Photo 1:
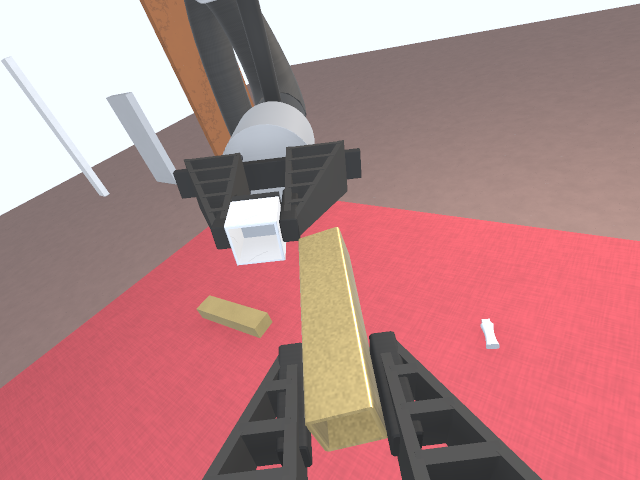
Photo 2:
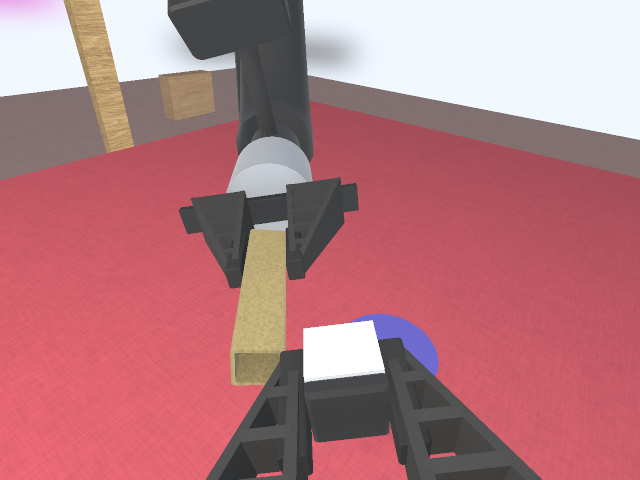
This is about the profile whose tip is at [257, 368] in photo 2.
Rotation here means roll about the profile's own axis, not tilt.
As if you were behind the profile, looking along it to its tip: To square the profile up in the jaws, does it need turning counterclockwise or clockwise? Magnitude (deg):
13° clockwise

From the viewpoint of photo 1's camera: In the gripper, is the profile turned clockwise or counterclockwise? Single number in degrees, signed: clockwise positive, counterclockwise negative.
-13
